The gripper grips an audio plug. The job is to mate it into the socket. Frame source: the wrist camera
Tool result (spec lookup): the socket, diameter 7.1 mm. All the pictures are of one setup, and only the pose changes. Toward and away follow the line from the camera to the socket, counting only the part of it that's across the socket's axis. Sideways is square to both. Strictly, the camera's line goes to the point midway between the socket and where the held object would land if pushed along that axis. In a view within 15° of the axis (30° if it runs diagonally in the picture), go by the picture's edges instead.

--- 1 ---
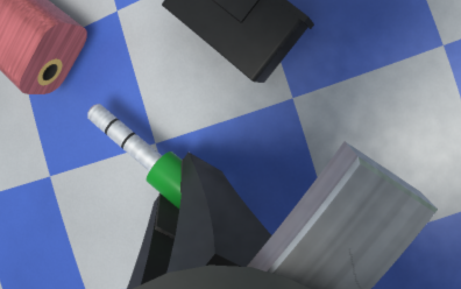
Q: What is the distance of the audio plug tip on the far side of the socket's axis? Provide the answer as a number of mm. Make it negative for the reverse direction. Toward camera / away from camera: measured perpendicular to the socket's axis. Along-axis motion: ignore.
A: 0.0
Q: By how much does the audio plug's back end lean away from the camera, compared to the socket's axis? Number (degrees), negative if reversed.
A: 0
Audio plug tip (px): (92, 109)
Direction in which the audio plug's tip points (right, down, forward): [-0.76, -0.57, 0.32]

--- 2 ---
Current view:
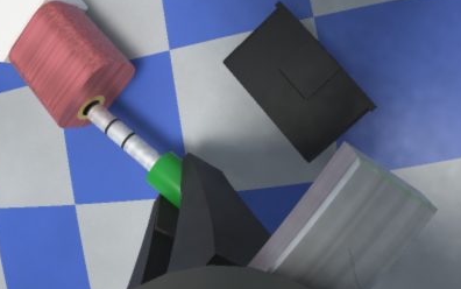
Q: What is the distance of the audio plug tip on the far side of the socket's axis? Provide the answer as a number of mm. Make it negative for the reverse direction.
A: -0.1
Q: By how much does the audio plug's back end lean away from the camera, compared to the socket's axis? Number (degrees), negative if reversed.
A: -2
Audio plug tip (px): (92, 109)
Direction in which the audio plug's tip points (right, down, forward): [-0.76, -0.57, 0.32]

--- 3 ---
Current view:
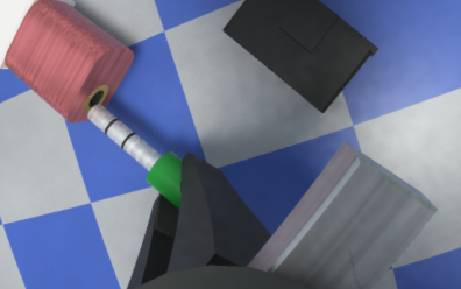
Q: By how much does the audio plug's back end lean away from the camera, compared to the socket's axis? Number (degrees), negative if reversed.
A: -3
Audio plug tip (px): (92, 109)
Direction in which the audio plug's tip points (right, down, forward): [-0.76, -0.57, 0.32]

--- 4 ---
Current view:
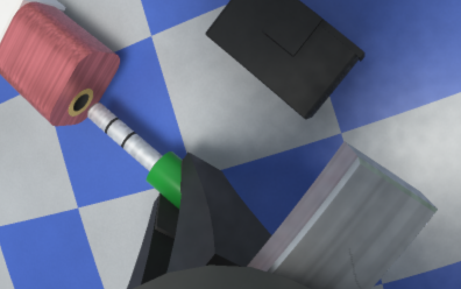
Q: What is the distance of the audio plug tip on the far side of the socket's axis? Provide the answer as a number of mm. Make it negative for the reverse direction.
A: +1.9
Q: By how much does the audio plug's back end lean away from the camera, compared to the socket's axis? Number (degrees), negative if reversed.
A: +1
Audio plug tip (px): (92, 108)
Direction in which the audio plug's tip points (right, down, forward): [-0.75, -0.58, 0.30]

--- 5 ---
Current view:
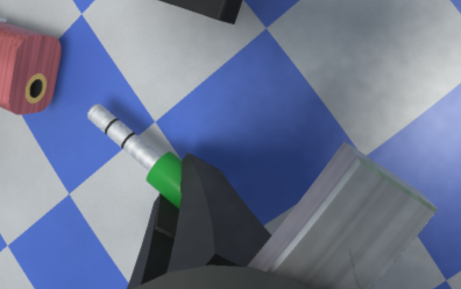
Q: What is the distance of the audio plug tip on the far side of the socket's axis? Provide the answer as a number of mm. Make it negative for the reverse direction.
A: 0.0
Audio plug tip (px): (92, 109)
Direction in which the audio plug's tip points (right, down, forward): [-0.76, -0.57, 0.32]

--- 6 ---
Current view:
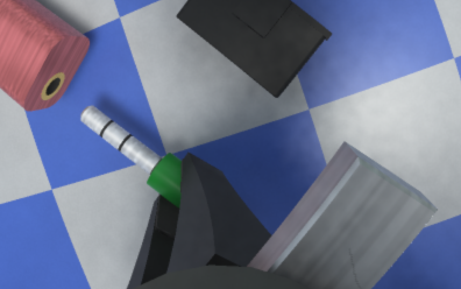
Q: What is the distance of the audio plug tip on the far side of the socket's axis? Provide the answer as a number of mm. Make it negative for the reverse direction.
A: -0.2
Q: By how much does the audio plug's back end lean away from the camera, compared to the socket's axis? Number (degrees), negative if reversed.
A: 0
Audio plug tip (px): (85, 111)
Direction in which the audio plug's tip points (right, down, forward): [-0.80, -0.57, 0.19]

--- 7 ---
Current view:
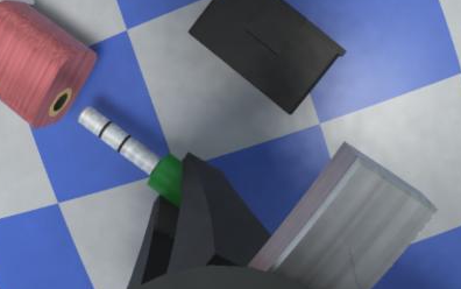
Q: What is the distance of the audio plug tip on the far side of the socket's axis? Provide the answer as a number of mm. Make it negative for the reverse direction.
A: -0.8
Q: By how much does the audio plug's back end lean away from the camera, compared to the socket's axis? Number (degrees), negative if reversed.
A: 0
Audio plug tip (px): (82, 112)
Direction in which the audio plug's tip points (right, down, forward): [-0.81, -0.56, 0.15]

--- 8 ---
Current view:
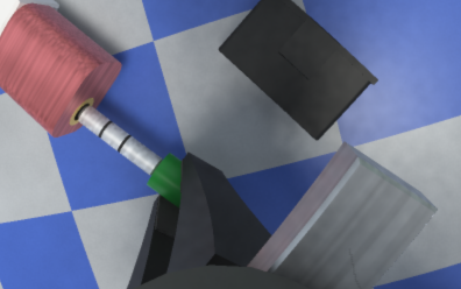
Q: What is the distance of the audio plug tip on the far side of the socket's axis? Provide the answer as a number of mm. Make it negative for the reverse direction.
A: +0.3
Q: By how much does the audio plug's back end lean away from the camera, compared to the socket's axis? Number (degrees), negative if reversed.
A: +1
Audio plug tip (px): (82, 112)
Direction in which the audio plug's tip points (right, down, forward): [-0.81, -0.57, 0.14]
